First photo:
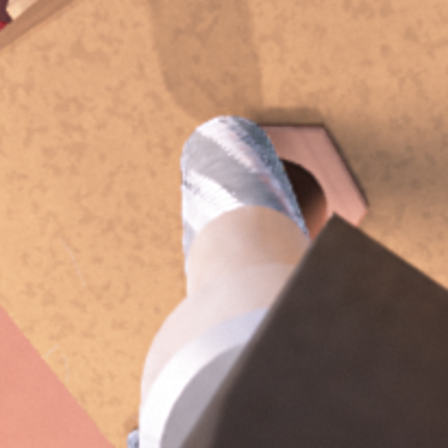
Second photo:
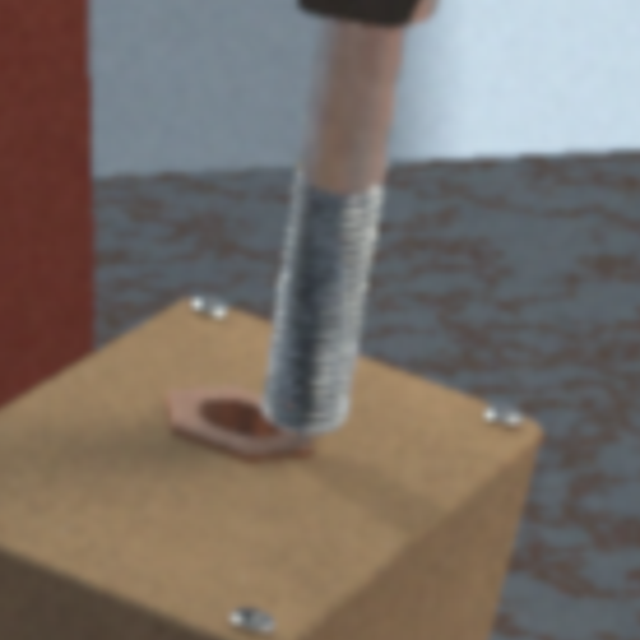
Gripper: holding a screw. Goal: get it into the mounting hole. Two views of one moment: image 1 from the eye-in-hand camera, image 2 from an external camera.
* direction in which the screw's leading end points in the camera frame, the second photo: [-0.07, 0.87, 0.49]
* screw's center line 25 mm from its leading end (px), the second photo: (326, 261)
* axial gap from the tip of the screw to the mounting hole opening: 3.5 mm
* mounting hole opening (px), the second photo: (241, 417)
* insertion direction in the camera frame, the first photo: [0.07, -0.58, 0.81]
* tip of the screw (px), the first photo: (229, 165)
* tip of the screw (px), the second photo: (303, 413)

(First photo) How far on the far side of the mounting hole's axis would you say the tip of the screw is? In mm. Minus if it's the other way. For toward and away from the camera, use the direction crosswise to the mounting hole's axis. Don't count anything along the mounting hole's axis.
-4.6

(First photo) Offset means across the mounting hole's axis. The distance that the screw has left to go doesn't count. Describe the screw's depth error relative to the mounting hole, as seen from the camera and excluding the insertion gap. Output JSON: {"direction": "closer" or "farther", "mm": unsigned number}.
{"direction": "closer", "mm": 4.6}
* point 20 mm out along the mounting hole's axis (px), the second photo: (271, 287)
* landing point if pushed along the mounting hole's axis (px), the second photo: (298, 435)
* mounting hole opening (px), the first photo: (276, 208)
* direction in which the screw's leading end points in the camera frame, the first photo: [-0.11, -0.49, 0.86]
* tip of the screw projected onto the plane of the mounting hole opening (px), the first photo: (233, 155)
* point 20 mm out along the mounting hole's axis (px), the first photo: (260, 276)

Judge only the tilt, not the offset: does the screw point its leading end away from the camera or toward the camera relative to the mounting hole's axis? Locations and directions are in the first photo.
away

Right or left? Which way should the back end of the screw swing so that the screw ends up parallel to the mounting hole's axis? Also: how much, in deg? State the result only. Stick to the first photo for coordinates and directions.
8° left

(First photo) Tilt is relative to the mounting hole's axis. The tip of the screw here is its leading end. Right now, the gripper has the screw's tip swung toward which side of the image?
Left
